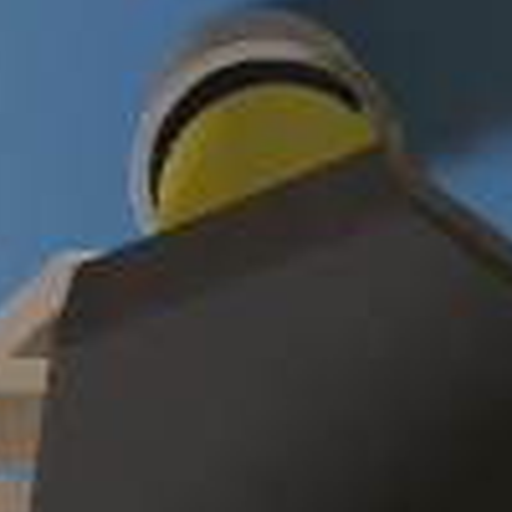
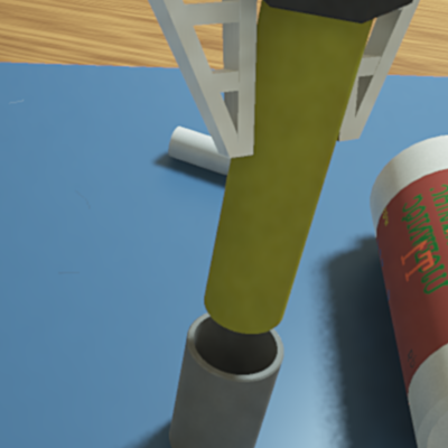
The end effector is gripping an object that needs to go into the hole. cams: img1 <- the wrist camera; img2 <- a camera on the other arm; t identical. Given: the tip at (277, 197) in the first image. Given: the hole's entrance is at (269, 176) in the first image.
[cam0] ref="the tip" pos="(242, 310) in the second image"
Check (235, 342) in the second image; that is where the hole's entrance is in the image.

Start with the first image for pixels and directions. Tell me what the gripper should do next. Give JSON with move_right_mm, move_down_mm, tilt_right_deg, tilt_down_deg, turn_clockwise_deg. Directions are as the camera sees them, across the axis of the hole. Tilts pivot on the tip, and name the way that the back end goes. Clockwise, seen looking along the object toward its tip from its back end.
{"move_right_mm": -0.3, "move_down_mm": 0.0, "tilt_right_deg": 0, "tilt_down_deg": 0, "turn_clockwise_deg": 0}
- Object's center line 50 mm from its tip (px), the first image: (309, 341)
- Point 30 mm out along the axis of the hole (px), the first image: (282, 241)
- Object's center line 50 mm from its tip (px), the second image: (291, 111)
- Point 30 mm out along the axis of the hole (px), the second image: (260, 243)
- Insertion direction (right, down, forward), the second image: [-0.08, 0.75, 0.65]
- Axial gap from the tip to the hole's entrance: 10.6 mm
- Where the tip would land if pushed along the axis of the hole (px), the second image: (234, 342)
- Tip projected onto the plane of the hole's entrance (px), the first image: (272, 177)
